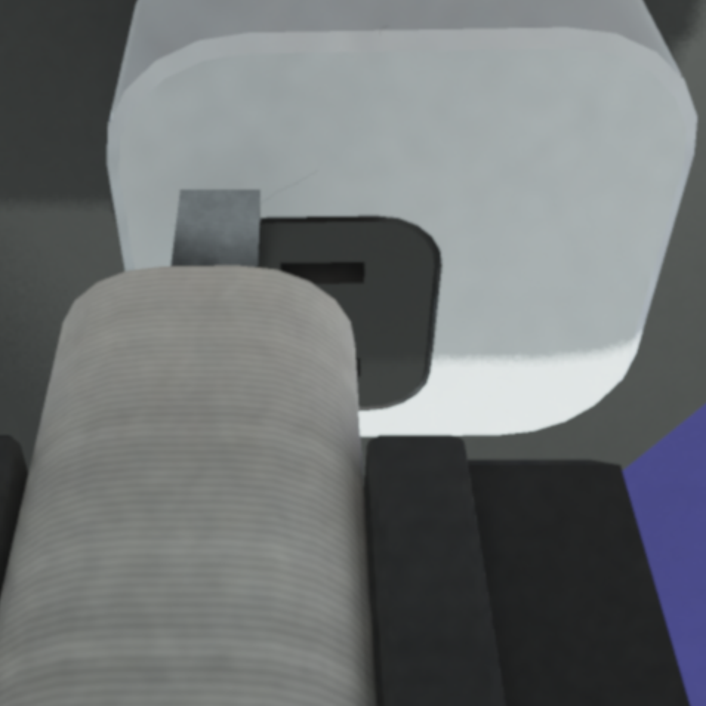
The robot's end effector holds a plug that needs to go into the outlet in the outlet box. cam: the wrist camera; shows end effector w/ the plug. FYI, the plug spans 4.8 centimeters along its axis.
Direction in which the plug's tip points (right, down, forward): [0.00, -0.64, 0.77]
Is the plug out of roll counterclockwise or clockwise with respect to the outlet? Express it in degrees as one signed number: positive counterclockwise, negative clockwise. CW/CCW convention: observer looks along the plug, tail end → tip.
-0.9
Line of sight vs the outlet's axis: 47.2°
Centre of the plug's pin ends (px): (224, 252)
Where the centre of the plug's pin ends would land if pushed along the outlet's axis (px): (226, 230)
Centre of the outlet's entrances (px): (322, 322)
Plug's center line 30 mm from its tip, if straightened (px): (200, 591)
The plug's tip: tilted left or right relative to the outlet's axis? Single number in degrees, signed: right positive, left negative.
0.0
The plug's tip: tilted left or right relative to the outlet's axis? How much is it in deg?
0.0°
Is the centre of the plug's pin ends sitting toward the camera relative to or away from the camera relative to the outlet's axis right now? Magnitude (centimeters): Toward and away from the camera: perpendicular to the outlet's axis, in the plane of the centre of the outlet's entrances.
Toward, 1.1 cm
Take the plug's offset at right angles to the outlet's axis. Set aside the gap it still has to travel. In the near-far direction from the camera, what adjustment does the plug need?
Move it farther from the camera.
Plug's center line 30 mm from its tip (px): (200, 590)
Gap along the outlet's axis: 0.3 cm
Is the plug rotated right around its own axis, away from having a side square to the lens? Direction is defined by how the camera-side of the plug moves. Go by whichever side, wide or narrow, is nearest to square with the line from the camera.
No
